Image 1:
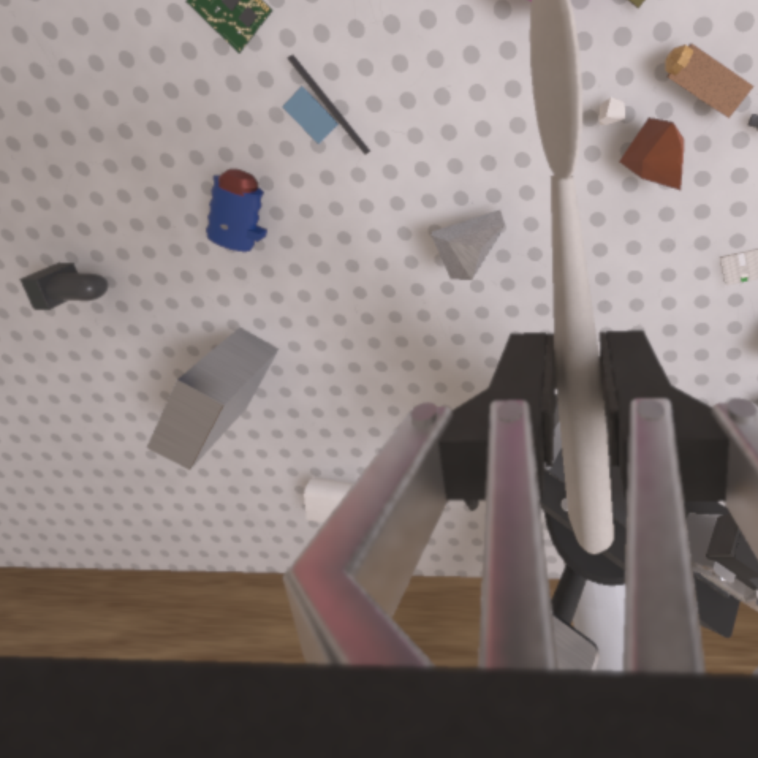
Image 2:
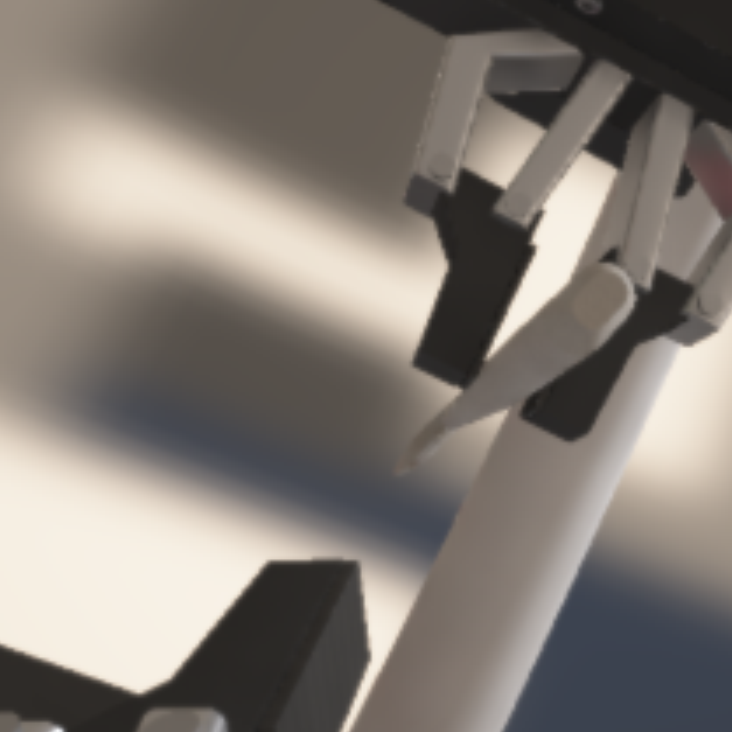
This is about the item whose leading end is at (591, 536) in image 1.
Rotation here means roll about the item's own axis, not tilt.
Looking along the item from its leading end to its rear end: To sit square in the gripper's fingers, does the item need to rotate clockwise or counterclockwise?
counterclockwise
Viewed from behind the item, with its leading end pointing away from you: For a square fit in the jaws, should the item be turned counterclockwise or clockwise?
clockwise
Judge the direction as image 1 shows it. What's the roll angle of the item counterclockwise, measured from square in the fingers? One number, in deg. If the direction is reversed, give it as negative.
18
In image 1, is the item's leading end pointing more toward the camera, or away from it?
away
